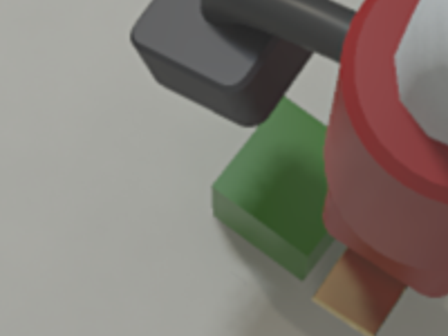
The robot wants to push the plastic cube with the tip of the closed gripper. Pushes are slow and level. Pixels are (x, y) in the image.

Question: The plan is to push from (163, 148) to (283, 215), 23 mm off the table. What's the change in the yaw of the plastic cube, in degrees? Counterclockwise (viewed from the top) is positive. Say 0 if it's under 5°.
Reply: 33
